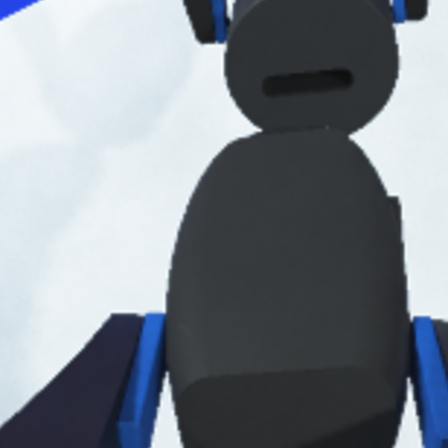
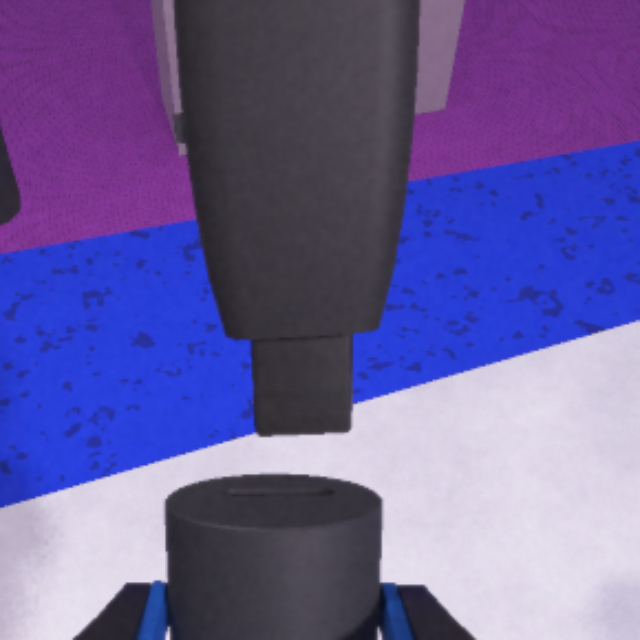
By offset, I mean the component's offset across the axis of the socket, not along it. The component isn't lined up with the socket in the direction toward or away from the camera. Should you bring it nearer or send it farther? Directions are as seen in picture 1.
Nearer

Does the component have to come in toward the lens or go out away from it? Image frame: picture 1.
in

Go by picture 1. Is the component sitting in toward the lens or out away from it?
out

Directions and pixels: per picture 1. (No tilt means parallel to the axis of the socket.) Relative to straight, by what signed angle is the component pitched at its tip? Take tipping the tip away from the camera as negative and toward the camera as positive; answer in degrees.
-9°

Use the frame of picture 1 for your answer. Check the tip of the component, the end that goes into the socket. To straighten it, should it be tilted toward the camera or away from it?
Toward the camera

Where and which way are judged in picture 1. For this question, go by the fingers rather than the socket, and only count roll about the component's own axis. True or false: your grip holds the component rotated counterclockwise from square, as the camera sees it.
True

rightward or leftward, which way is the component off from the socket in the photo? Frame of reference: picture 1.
leftward

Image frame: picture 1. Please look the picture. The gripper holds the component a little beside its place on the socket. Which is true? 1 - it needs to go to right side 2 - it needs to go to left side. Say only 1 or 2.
1

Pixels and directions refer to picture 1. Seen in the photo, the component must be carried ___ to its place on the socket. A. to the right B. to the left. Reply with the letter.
A
